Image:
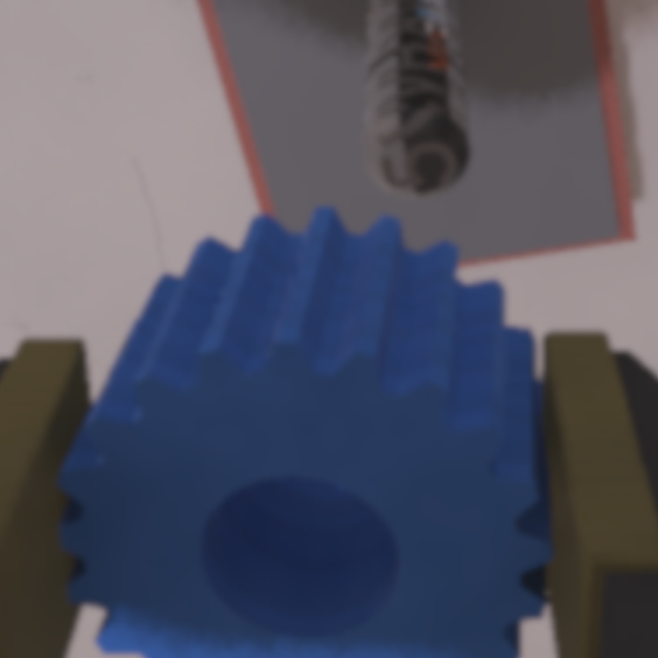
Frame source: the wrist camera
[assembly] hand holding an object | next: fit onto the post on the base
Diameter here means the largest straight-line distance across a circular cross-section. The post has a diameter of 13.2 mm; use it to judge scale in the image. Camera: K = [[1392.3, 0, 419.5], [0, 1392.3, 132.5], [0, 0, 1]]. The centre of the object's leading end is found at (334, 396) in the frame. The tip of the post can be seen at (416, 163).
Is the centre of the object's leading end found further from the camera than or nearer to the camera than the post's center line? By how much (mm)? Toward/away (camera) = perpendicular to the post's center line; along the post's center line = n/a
Nearer, 5 mm
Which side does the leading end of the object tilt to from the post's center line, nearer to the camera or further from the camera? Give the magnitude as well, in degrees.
Further, 8.3°
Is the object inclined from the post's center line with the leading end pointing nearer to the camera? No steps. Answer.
No
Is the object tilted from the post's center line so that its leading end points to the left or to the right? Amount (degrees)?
Right, 4.7°
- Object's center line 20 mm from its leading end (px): (302, 544)
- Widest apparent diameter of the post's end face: 76 px
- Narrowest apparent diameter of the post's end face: 63 px
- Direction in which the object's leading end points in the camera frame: [0.07, -0.40, 0.92]
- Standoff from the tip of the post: 47 mm
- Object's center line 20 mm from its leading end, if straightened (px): (324, 573)
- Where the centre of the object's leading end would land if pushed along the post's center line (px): (350, 125)
